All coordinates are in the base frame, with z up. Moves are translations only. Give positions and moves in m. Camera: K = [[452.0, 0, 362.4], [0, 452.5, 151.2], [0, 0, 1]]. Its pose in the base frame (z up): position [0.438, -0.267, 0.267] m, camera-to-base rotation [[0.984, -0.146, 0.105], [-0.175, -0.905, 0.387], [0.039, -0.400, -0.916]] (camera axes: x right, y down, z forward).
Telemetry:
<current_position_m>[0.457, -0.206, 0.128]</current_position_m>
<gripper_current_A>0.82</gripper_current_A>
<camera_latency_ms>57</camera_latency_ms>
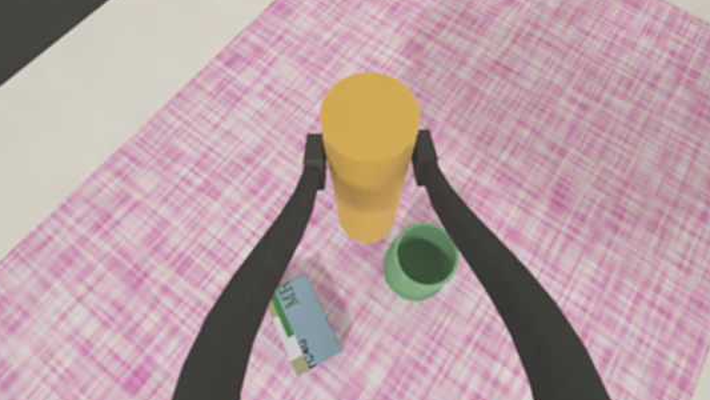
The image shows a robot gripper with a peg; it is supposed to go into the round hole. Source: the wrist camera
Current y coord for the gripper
-0.206 m
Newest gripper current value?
0.82 A
